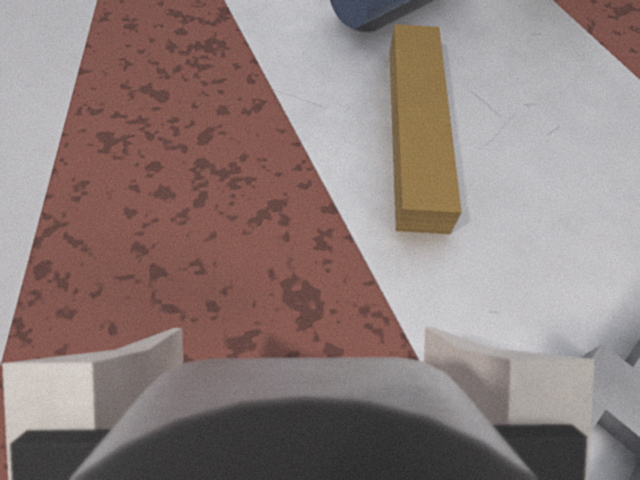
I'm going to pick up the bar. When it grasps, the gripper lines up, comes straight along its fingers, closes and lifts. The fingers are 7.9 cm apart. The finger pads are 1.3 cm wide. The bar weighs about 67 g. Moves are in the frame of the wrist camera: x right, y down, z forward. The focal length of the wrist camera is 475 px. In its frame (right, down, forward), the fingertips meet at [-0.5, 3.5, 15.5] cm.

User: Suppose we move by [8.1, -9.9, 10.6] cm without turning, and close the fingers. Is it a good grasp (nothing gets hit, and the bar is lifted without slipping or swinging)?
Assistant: Yes

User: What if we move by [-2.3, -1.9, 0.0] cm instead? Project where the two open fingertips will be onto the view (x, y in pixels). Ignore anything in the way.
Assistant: [111, 287] and [354, 287]

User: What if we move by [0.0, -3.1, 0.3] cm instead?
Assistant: [185, 251] and [422, 251]
